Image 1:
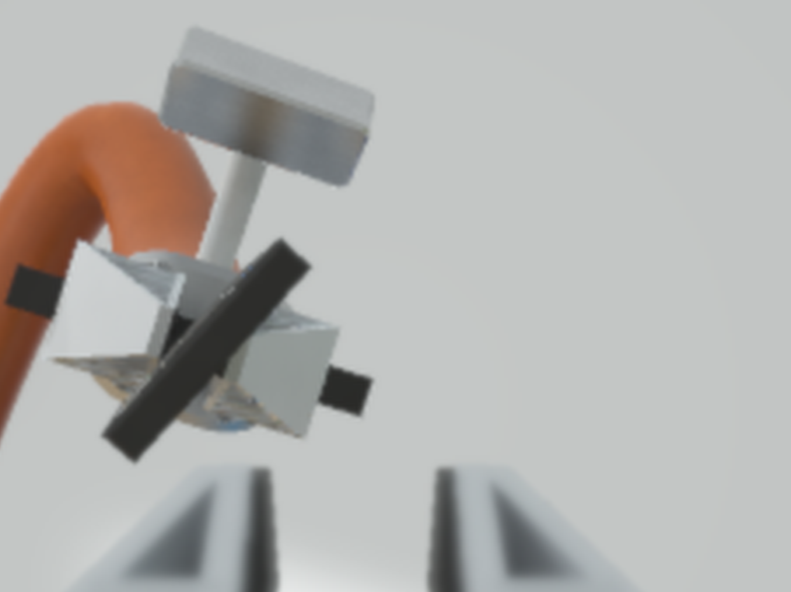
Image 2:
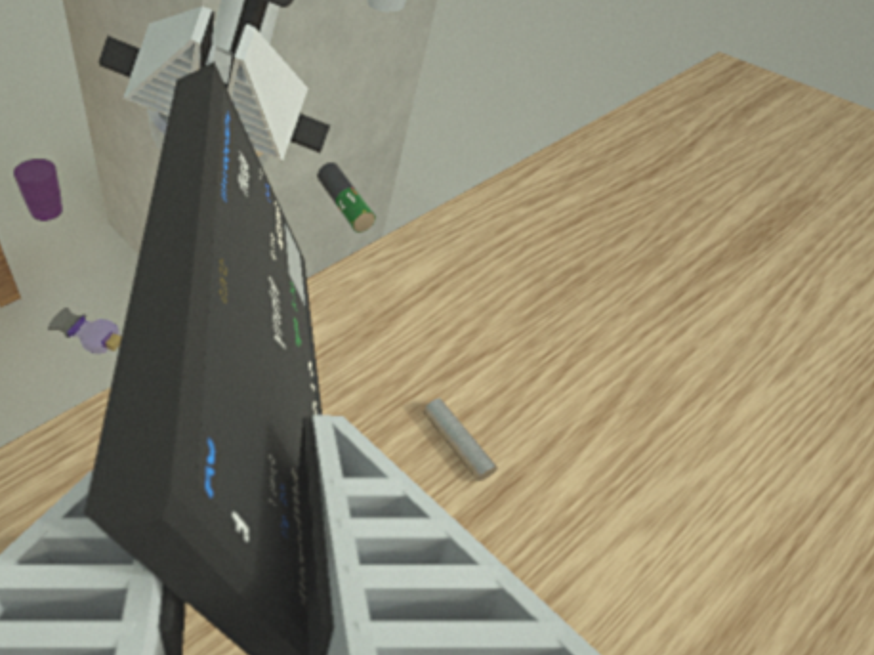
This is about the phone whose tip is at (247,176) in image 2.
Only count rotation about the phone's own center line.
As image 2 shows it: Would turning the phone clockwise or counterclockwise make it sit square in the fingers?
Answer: Clockwise
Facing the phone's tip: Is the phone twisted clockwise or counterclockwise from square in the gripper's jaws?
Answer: Clockwise
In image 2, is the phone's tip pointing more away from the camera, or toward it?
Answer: Away
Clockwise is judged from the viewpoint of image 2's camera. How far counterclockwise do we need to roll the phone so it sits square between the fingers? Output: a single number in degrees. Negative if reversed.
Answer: -24
